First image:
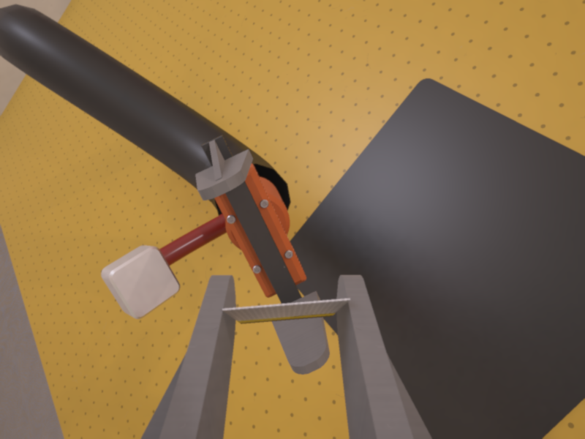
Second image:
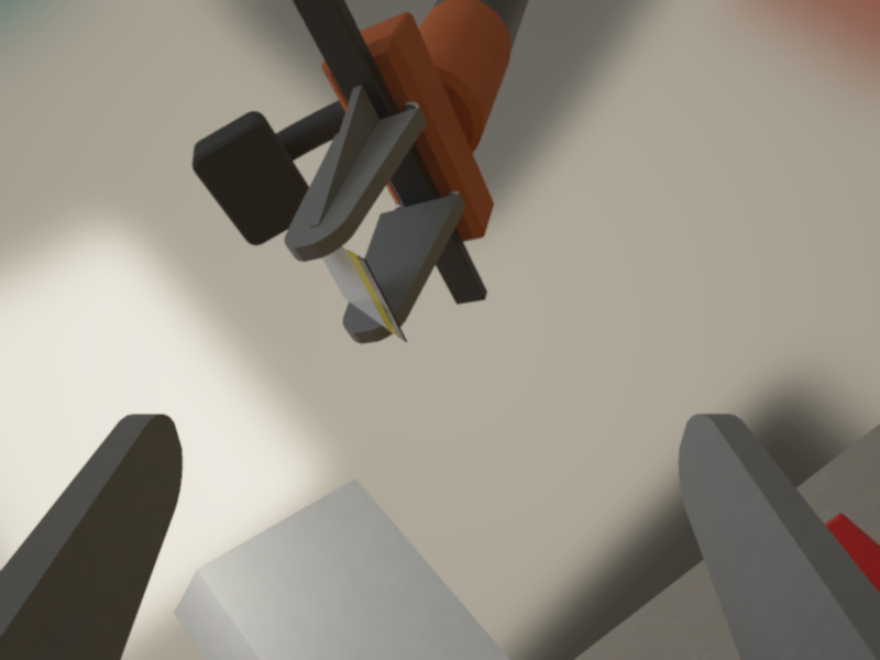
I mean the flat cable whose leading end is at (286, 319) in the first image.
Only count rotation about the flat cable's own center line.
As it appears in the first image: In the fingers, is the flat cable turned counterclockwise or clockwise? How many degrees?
5° counterclockwise
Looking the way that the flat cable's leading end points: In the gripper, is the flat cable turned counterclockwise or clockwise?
counterclockwise
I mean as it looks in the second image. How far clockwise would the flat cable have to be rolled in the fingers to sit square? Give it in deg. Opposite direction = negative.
-5
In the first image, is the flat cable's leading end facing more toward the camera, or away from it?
away
